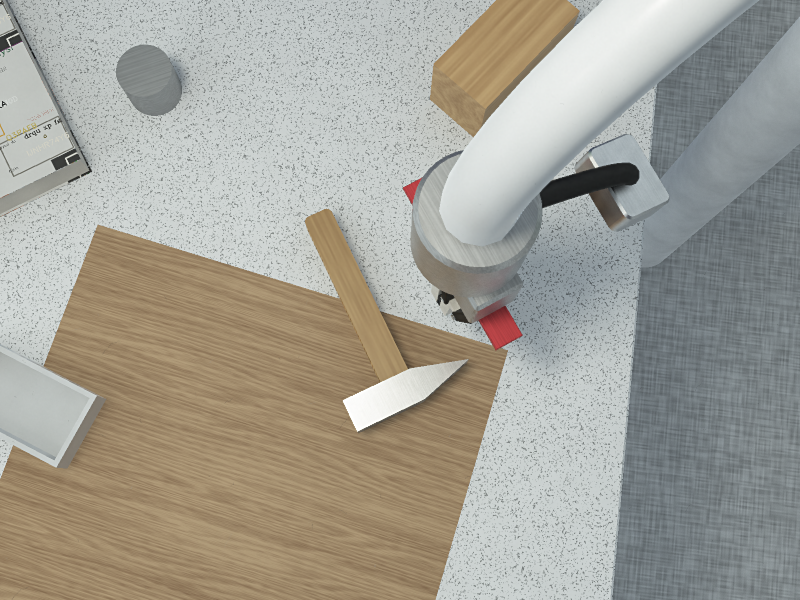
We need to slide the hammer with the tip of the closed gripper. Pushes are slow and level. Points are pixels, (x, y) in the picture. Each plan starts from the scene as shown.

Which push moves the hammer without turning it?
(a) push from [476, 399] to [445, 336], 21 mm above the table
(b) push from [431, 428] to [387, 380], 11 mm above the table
(b)
